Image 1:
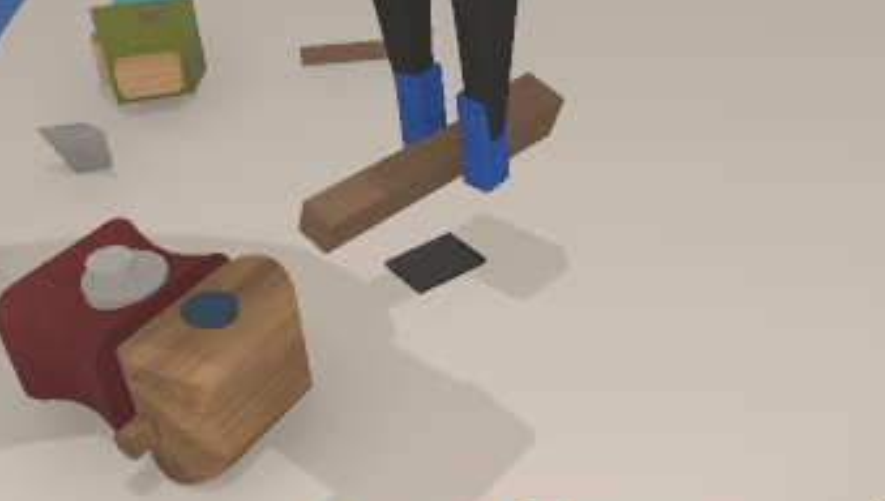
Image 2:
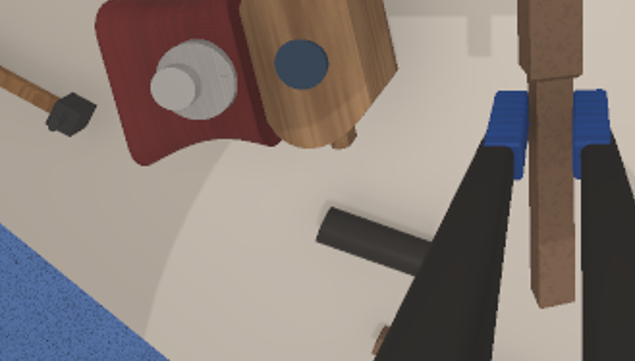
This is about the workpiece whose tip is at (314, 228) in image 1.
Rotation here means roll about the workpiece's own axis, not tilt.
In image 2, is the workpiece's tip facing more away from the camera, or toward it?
Away

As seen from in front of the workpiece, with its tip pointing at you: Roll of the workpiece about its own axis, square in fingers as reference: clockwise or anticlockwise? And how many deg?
18° clockwise
